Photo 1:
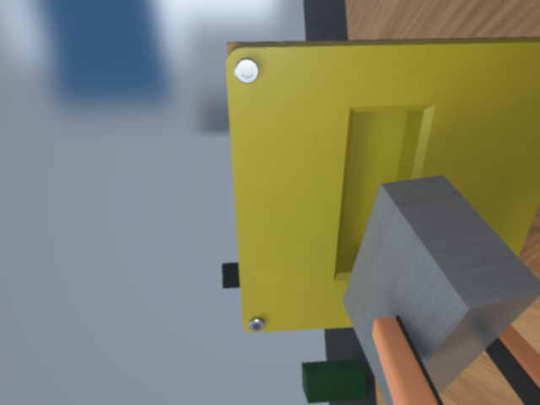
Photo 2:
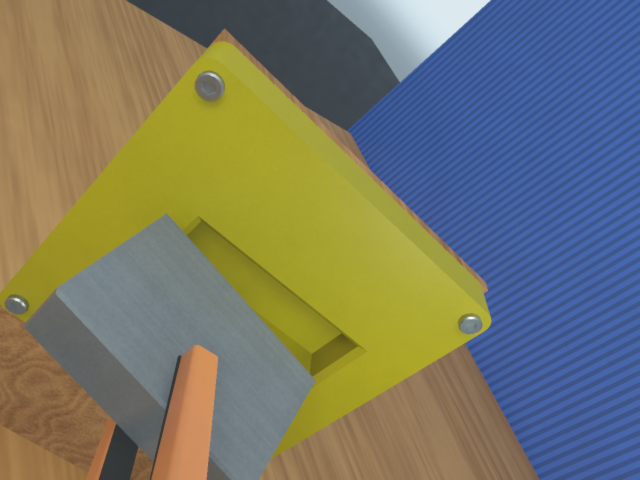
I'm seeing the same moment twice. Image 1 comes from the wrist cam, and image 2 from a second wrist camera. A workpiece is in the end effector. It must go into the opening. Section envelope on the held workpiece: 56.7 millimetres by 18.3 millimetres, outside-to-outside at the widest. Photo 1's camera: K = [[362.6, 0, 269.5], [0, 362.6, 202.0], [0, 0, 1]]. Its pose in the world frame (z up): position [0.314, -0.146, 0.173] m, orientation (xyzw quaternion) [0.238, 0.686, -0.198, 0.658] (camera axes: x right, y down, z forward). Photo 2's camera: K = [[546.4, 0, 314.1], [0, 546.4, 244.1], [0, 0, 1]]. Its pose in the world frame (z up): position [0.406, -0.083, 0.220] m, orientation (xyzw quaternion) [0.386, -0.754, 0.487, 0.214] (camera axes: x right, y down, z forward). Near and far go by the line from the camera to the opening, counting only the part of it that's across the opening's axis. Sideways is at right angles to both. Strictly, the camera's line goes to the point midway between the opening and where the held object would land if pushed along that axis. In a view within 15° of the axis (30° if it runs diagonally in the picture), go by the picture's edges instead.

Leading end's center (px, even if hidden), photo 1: (383, 246)
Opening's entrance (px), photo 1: (378, 203)
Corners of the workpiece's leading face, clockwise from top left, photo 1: (381, 183), (438, 175), (385, 289), (343, 298)
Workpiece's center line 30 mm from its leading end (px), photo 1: (436, 334)
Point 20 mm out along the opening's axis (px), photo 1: (402, 237)
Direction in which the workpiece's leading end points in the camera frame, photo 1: [-0.24, -0.68, 0.69]
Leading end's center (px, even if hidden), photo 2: (223, 312)
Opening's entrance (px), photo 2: (259, 311)
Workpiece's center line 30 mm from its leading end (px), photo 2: (153, 387)
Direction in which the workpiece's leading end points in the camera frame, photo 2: [0.38, -0.45, 0.81]
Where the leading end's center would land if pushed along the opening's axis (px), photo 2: (230, 290)
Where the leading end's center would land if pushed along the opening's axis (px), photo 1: (374, 230)
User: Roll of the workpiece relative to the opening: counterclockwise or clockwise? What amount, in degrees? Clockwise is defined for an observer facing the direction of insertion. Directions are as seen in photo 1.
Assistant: Clockwise, 0.3°
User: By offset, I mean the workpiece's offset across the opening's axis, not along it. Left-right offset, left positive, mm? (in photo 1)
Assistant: 6 mm
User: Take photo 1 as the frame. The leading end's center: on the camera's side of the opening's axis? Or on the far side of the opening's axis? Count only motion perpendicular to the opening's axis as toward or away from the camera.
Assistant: Far side
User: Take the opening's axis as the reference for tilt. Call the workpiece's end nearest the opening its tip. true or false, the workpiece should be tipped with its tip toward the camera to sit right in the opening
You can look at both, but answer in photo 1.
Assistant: false
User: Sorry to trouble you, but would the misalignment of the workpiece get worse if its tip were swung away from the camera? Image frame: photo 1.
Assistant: No
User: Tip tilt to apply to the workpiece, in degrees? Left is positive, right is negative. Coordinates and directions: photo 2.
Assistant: +18.7°
